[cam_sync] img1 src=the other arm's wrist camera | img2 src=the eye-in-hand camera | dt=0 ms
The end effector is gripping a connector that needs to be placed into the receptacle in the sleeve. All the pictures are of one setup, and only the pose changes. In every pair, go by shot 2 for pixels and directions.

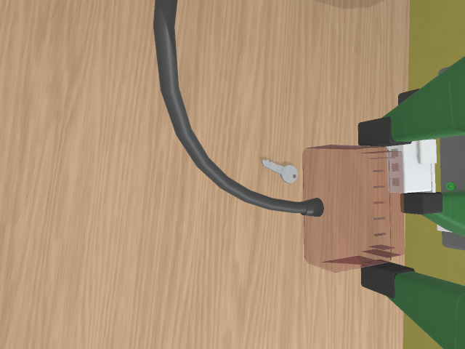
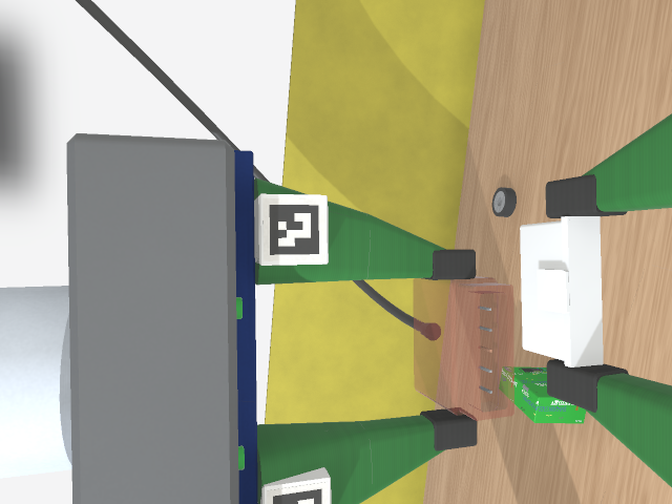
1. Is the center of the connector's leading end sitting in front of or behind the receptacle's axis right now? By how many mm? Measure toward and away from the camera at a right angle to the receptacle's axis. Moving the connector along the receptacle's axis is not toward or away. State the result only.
0.0 mm
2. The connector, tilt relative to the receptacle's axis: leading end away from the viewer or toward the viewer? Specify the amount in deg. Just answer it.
away, 3.3 degrees
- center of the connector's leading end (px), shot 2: (534, 286)

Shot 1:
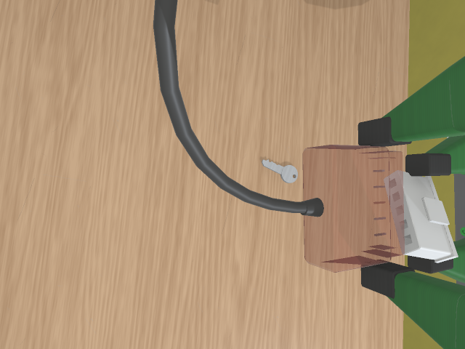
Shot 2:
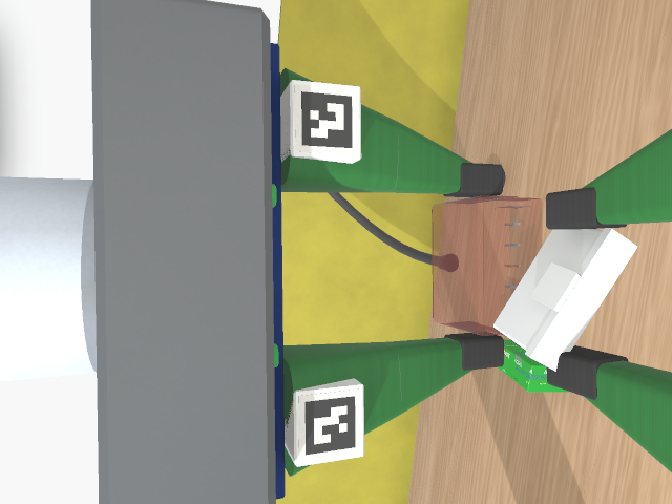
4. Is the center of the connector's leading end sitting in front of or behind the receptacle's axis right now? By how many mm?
in front, 0.7 mm
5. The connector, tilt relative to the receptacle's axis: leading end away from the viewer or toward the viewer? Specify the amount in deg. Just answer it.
away, 7.2 degrees
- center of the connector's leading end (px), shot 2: (536, 280)

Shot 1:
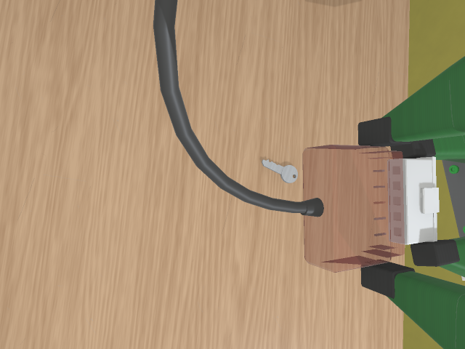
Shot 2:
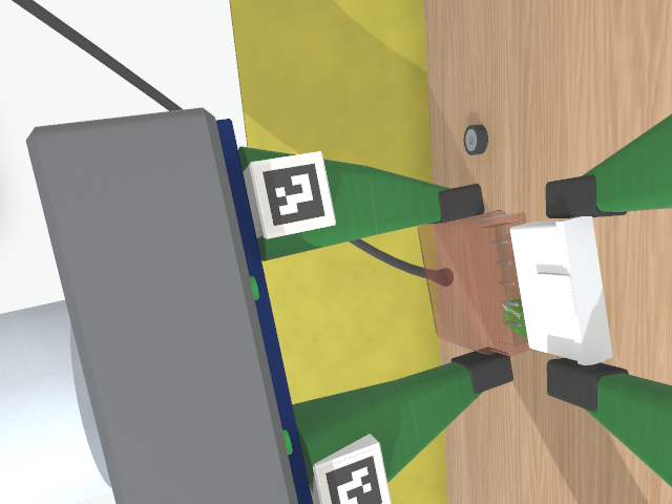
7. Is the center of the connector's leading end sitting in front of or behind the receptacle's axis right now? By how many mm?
in front, 0.1 mm
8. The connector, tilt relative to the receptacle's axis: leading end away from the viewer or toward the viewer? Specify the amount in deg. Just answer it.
toward, 0.3 degrees
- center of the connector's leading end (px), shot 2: (531, 285)

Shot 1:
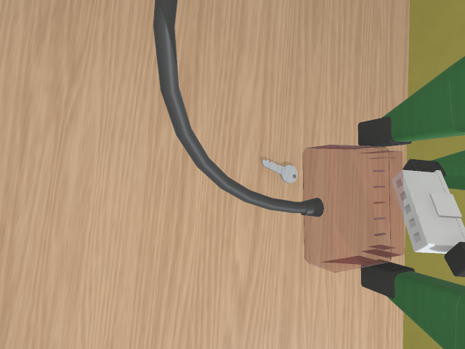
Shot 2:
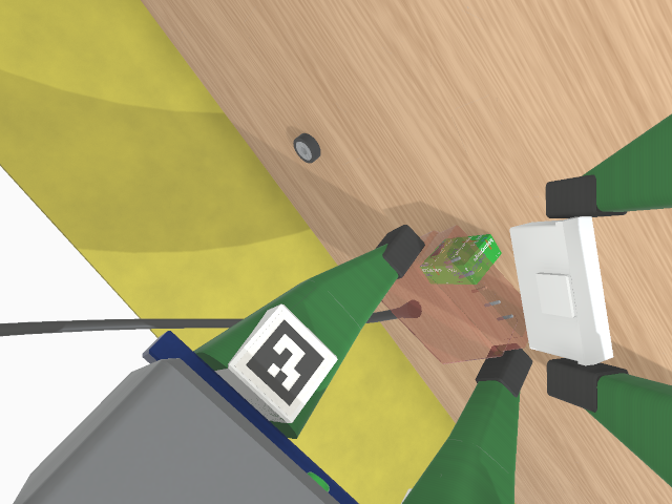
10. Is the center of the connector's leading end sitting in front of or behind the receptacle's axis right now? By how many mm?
behind, 1.8 mm
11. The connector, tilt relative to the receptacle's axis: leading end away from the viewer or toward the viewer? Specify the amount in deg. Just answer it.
away, 13.0 degrees
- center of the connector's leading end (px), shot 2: (531, 285)

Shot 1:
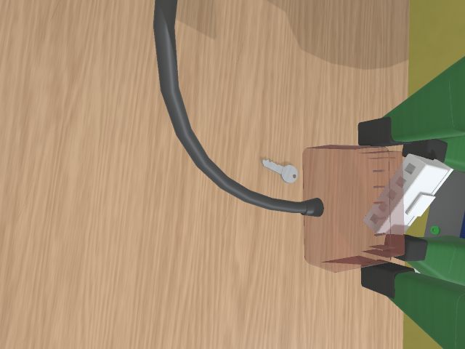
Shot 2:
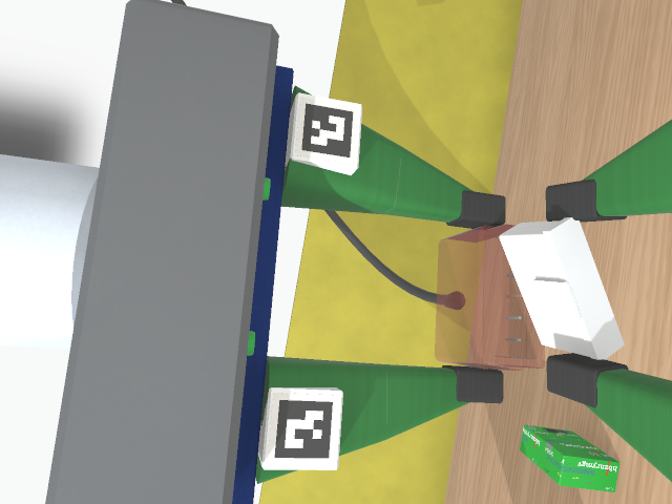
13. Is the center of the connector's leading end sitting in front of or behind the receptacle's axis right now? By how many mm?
behind, 0.6 mm
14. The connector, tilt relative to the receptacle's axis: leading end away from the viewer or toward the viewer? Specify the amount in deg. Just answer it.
toward, 4.0 degrees
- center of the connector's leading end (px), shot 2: (531, 284)

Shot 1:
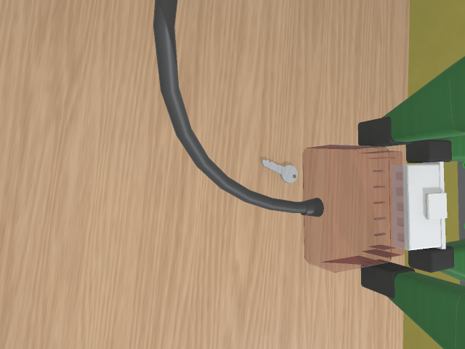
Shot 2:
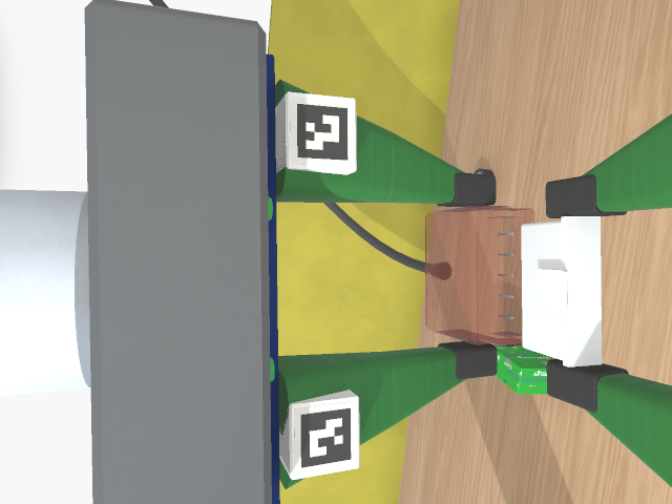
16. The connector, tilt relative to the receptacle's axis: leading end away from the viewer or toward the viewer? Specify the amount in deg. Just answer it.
away, 8.8 degrees
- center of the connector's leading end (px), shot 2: (535, 285)
